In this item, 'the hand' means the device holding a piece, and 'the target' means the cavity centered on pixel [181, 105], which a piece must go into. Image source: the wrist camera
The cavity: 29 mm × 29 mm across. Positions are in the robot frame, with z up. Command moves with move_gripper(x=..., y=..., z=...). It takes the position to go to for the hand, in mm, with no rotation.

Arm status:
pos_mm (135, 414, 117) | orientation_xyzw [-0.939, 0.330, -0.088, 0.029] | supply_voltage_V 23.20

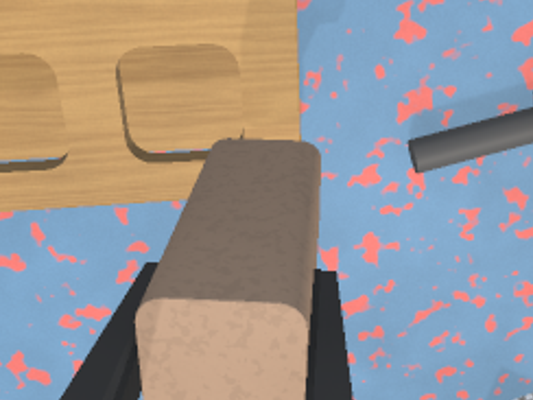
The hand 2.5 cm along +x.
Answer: move_gripper(x=160, y=414, z=117)
